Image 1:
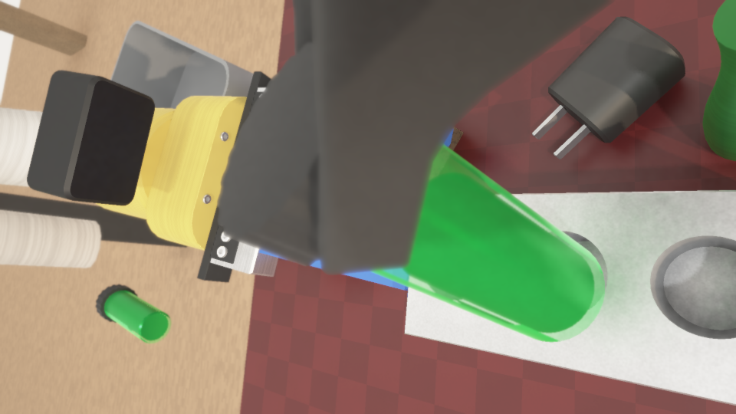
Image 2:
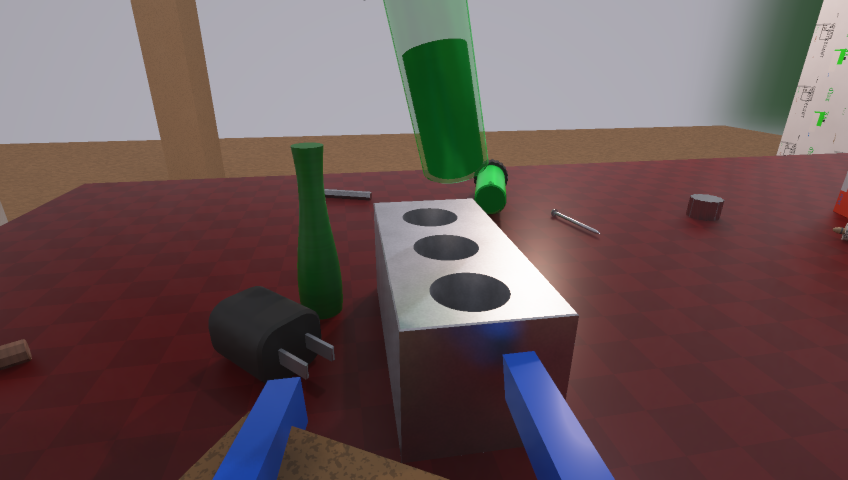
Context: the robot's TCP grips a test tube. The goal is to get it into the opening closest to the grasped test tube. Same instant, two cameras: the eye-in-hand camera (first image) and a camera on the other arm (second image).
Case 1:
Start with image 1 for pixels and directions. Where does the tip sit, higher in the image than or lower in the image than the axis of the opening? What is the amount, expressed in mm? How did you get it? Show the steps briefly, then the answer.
Tip at (552, 289), opening at (560, 272)
Gap along the axis ≈ 29.9 mm
Pushed straight in, it lands at (582, 290)
Its miss has a component of 17.8 px down in the image
Scale that way ≈ 3.39 px/mm
Offset = 17.8 / 3.39 = 5.3 mm
Answer: 5.3 mm lower
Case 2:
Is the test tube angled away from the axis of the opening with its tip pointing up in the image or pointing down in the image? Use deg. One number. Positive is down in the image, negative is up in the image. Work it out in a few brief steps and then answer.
Tip at (552, 289)
50 mm back along its center line: (414, 212)
If it were straight, that would be at (456, 288)
The difference has a component of 80.2 px up in the image
At about 5.97 px/mm, that's 80.2 / 5.97 = 13.4 mm
Its back end leans asin(13.4 / 50) = 16° that way, so its tip points down in the image
Answer: 16
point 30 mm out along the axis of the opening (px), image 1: (526, 268)
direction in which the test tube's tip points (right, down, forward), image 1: [0.73, 0.38, 0.57]
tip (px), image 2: (455, 167)
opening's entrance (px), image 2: (446, 246)
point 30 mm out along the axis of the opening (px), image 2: (447, 171)
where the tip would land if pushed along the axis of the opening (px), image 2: (453, 240)
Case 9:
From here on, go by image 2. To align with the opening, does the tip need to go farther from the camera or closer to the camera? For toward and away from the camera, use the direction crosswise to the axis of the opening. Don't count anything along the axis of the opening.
closer
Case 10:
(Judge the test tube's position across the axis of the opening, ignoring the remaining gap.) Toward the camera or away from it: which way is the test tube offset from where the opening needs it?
Away
